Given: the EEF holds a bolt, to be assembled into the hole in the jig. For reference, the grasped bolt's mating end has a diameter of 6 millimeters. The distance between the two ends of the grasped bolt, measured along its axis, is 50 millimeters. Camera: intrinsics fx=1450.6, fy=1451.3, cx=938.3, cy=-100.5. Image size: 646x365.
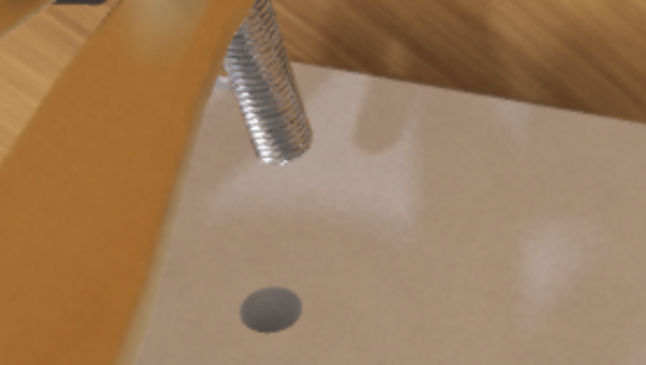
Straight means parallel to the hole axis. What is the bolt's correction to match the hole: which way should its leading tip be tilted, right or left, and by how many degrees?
Left, 14 degrees
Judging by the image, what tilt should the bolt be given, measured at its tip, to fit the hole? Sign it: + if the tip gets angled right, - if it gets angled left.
-14°
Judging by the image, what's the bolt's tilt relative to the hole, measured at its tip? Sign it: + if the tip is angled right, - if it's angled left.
14°
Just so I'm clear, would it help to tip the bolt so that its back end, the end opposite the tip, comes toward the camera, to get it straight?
No
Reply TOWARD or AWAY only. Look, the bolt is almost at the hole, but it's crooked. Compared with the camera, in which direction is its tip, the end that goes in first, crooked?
AWAY
